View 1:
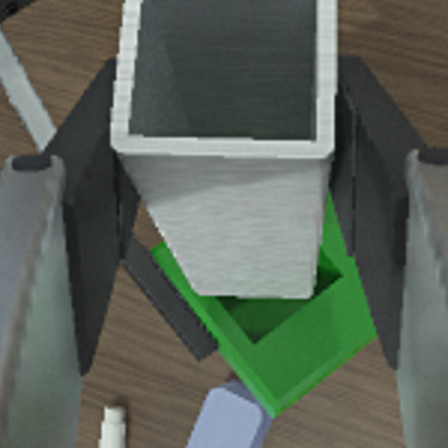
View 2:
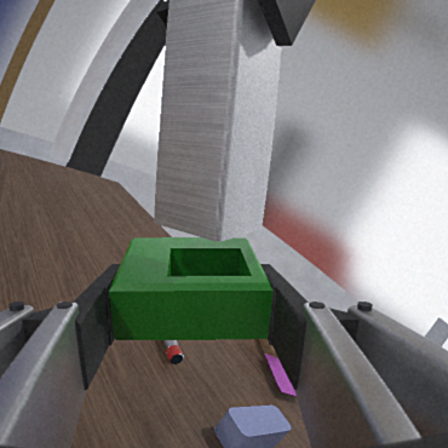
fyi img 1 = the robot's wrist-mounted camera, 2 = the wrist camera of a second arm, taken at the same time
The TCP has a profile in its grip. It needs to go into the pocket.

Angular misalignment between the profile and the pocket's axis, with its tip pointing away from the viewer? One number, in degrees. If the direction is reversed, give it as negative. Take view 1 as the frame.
4
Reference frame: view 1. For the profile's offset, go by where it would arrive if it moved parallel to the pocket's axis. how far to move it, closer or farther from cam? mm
closer, 3.0 mm
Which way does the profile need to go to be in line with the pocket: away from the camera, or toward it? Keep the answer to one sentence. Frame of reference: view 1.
It needs to go toward the camera.
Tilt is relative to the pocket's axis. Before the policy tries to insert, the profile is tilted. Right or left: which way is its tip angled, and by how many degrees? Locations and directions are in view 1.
Right, 2 degrees
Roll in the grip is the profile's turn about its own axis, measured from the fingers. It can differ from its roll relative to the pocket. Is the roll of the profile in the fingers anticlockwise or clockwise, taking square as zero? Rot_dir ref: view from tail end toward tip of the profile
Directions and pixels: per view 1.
clockwise
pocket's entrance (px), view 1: [263, 266]
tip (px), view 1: [255, 238]
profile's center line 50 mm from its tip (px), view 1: [245, 178]
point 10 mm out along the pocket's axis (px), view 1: [264, 256]
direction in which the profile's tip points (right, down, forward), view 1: [0.03, 0.36, 0.93]
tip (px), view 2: [208, 225]
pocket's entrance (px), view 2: [207, 260]
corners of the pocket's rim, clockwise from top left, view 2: [170, 248], [240, 248], [252, 276], [167, 276]
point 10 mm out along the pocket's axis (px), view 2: [208, 236]
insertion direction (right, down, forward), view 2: [0.00, 0.90, 0.44]
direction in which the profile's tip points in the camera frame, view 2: [-0.08, 0.90, 0.42]
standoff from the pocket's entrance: 15.6 mm
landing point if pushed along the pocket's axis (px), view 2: [208, 264]
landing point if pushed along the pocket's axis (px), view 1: [254, 255]
